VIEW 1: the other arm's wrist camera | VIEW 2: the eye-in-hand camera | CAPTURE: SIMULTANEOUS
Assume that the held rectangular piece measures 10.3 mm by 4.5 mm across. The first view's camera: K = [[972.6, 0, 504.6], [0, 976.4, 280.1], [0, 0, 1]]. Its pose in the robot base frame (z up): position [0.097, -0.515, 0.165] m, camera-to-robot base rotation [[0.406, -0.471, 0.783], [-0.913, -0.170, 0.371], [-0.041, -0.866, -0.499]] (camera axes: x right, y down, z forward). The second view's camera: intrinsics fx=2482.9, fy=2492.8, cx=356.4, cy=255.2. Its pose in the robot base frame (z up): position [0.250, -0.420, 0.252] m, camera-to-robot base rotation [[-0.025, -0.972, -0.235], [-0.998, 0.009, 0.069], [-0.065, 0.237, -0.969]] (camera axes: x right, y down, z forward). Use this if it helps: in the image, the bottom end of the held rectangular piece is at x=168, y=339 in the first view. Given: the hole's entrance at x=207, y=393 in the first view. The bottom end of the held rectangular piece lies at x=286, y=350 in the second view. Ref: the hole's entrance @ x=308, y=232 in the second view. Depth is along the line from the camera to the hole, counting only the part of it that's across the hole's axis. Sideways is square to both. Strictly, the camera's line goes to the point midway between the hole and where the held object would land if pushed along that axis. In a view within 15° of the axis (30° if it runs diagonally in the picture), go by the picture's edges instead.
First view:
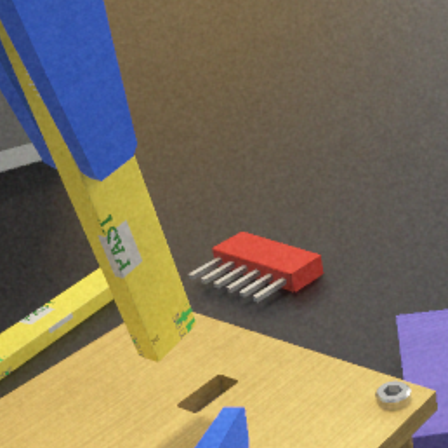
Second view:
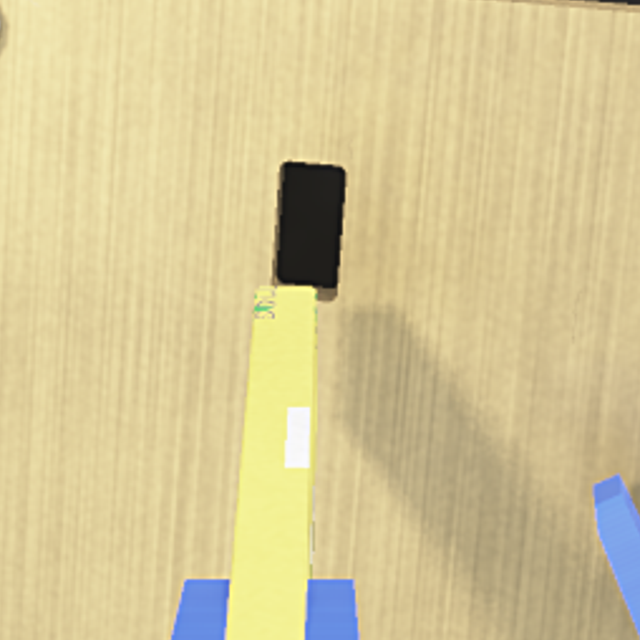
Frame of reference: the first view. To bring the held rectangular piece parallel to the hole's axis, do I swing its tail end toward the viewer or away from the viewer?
away
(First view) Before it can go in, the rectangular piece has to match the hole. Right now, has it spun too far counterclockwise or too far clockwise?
counterclockwise
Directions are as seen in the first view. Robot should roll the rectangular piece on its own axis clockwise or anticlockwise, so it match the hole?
clockwise
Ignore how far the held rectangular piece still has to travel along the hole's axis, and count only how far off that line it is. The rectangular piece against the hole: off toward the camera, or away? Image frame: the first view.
toward the camera
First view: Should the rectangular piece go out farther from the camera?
Yes
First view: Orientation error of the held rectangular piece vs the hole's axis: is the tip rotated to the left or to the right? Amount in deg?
right, 5.4 deg
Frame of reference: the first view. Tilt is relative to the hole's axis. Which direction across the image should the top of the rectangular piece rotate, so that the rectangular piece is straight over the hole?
Right
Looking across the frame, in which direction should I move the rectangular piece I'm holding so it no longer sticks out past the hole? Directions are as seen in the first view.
To the right.
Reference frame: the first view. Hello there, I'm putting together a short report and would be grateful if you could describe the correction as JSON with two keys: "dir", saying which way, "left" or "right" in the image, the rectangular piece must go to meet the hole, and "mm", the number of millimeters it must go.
{"dir": "right", "mm": 4}
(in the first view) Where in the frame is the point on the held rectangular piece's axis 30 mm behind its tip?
x=111, y=198
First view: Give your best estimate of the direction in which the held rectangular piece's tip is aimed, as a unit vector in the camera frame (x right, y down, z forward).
[0.06, 0.75, 0.66]
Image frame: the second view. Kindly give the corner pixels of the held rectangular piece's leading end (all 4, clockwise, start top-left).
x=255, y=287, x=316, y=287, x=317, y=412, x=257, y=412
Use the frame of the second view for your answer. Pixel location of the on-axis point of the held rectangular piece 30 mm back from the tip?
x=274, y=562
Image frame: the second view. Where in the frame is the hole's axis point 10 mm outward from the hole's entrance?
x=297, y=262
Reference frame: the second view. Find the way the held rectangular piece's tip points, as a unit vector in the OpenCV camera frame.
[0.00, -0.41, 0.91]
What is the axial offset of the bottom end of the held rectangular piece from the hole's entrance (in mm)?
15 mm
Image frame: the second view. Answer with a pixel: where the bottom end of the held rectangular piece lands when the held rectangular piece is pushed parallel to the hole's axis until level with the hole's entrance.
x=304, y=298
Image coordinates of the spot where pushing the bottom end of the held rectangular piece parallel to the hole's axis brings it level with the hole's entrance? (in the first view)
x=186, y=409
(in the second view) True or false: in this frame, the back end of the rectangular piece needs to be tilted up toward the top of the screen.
True
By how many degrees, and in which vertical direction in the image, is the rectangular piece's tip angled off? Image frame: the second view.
10.6° up
